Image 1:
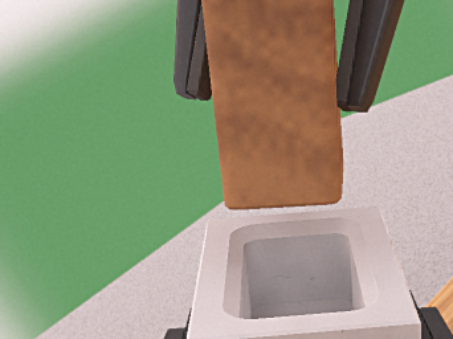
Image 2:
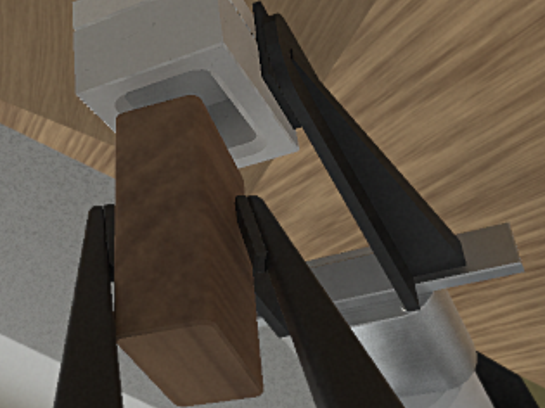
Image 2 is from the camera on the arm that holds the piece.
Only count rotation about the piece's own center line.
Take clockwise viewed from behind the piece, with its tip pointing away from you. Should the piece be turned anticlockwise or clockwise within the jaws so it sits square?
Clockwise

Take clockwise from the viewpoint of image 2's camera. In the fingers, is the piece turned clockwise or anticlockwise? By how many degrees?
Anticlockwise, 22°

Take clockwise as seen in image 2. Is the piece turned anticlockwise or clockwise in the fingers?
Anticlockwise
